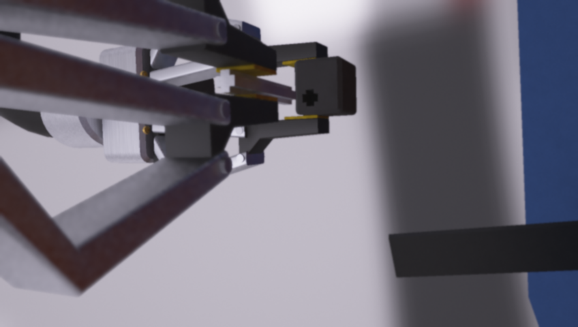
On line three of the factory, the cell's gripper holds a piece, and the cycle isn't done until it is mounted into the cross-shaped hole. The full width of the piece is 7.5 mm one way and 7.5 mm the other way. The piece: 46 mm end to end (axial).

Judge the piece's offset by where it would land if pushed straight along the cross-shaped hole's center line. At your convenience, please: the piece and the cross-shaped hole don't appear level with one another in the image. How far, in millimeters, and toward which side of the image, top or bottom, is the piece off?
Toward the bottom, 1.3 mm
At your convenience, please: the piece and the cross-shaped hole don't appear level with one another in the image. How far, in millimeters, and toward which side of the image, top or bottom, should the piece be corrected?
Toward the top, 1.3 mm
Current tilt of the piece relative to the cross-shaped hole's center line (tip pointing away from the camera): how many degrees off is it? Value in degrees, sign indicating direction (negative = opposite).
-4
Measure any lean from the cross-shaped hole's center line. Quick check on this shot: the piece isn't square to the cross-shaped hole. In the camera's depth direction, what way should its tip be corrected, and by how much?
Away from the camera, 4°
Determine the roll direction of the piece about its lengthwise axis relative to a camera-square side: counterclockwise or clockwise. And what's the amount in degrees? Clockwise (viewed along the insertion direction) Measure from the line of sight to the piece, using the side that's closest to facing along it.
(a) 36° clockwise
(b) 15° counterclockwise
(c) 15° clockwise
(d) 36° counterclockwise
b
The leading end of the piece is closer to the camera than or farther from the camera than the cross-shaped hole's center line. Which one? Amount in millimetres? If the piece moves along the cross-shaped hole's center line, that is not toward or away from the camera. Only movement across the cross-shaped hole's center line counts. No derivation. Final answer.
0.6 mm farther
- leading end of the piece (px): [288, 96]
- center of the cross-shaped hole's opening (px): [310, 97]
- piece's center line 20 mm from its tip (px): [264, 90]
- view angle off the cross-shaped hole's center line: 22°
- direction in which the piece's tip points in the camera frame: [0.46, -0.03, 0.89]
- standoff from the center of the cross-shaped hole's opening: 23.6 mm
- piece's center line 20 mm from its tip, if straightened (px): [267, 91]
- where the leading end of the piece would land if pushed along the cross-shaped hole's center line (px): [308, 100]
